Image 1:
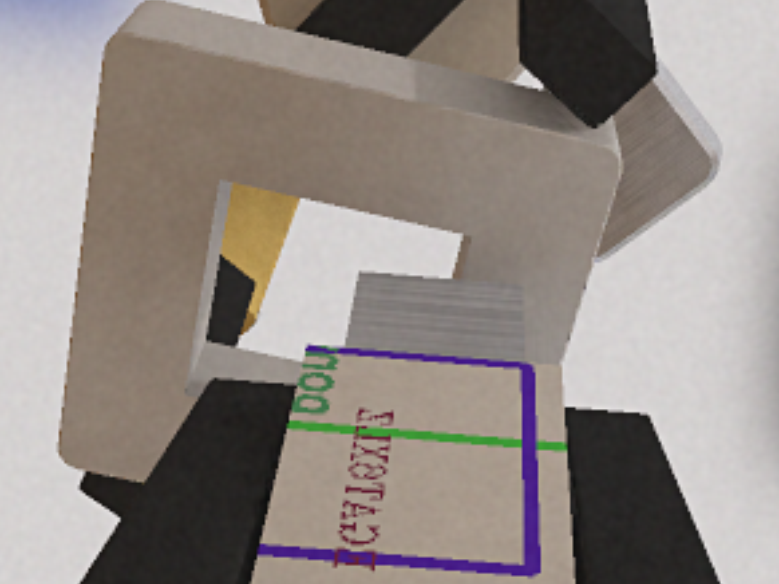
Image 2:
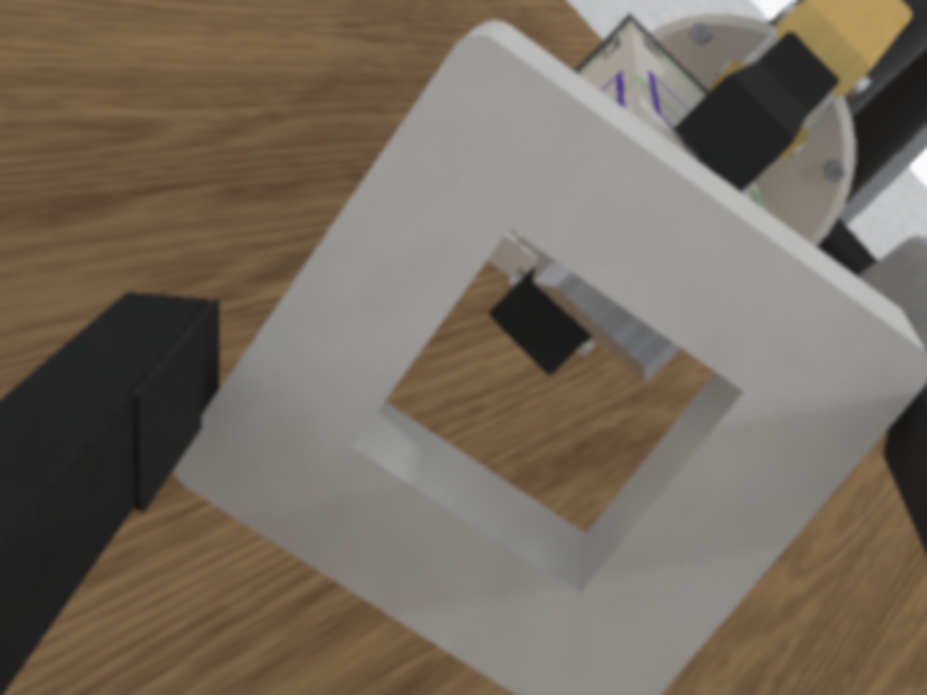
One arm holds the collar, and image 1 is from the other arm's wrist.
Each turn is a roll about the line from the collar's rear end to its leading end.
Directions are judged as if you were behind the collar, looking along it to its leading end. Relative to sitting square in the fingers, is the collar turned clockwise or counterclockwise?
Clockwise

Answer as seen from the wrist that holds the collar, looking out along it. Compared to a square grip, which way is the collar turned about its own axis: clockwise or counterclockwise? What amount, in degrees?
31° clockwise
